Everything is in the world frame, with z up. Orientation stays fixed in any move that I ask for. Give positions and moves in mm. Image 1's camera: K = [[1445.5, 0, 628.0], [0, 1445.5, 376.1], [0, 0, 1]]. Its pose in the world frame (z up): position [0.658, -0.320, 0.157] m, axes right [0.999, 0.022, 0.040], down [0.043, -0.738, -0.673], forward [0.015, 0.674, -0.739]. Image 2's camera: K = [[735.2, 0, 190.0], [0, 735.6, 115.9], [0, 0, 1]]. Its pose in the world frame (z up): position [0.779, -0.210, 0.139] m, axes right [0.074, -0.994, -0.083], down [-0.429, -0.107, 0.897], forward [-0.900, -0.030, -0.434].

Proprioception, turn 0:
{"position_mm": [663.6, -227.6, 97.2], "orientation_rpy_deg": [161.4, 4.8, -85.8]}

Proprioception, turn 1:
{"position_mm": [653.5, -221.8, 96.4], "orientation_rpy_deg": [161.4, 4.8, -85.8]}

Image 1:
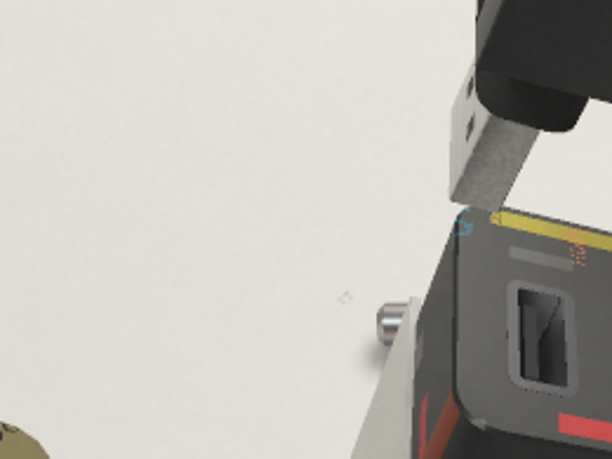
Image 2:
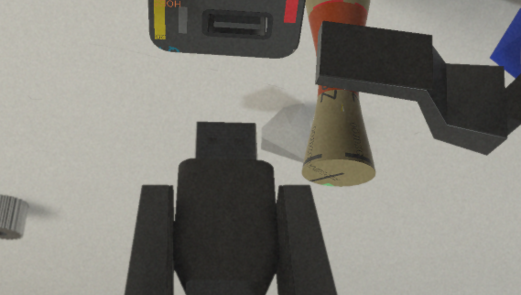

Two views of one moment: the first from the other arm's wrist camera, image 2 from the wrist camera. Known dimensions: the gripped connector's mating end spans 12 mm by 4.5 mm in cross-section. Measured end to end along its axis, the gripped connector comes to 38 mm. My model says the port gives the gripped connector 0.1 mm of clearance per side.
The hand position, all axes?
[653.5, -221.8, 96.4]
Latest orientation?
[161.4, 4.8, -85.8]
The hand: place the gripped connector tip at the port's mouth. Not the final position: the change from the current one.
[5.9, -0.3, -21.3]
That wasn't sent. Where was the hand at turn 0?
[663.6, -227.6, 97.2]
